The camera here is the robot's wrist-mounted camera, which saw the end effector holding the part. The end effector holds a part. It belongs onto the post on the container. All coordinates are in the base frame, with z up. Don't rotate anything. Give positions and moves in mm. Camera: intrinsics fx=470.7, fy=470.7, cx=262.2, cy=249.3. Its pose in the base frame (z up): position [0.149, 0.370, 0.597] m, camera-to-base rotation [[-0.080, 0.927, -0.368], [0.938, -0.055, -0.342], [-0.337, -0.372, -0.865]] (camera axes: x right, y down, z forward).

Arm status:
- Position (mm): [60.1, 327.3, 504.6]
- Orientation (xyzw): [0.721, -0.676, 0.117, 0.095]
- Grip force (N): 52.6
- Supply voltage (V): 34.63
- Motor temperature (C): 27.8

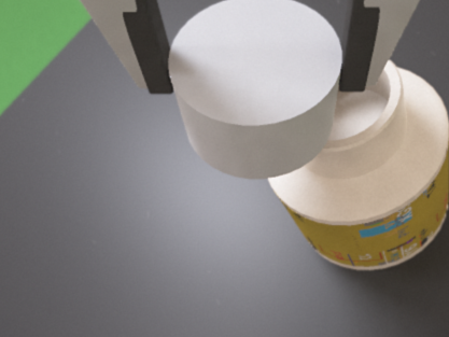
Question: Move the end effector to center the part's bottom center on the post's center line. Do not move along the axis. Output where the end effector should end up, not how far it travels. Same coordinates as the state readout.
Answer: [49.2, 348.9, 504.6]
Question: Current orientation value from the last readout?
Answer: [0.721, -0.676, 0.117, 0.095]
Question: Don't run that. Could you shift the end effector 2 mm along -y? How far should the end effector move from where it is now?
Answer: [0.0, -2.0, 0.0]
